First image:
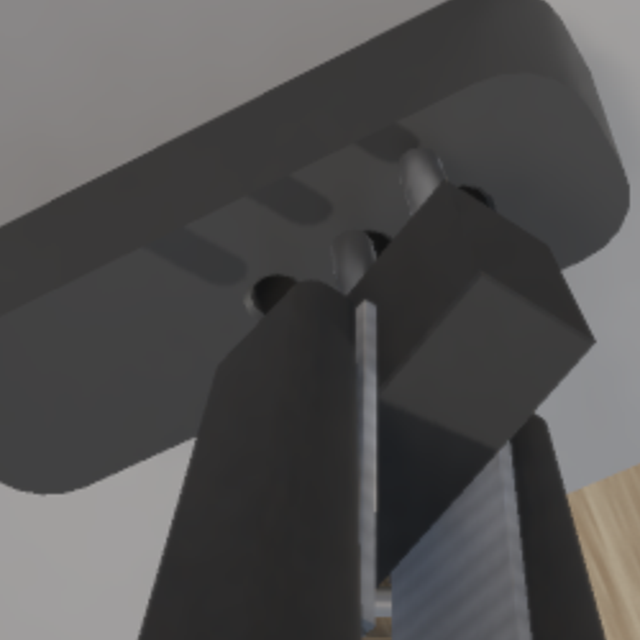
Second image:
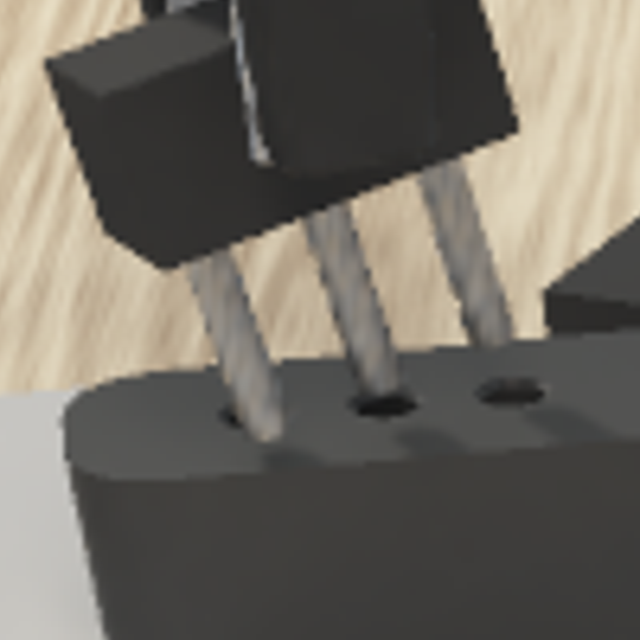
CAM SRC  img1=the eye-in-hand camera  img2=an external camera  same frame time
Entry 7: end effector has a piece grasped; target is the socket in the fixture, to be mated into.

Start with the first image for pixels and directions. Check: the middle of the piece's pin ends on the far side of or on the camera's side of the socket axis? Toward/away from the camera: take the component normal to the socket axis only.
Camera's side
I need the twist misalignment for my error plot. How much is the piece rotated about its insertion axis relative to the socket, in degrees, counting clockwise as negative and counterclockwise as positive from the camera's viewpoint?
22.7°
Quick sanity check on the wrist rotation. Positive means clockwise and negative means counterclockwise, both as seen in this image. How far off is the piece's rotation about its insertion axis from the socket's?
-22.7°
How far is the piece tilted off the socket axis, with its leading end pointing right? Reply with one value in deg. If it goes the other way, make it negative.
-6.6
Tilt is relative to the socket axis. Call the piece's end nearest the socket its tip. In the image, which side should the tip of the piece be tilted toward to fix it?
Right
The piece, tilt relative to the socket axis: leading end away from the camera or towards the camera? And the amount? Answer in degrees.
4.9 degrees away
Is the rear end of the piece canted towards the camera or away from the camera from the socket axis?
Towards
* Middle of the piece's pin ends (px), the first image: (351, 248)
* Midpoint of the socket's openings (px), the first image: (368, 256)
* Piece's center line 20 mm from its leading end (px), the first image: (377, 355)
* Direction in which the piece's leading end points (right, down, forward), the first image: [-0.15, -0.37, 0.92]
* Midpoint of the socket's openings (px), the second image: (386, 402)
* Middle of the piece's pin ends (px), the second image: (381, 383)
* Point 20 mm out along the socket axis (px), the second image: (350, 195)
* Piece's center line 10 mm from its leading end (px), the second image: (347, 282)
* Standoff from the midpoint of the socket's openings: 3.6 mm
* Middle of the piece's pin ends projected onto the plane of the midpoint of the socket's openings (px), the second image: (387, 419)
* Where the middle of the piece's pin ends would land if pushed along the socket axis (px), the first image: (351, 229)
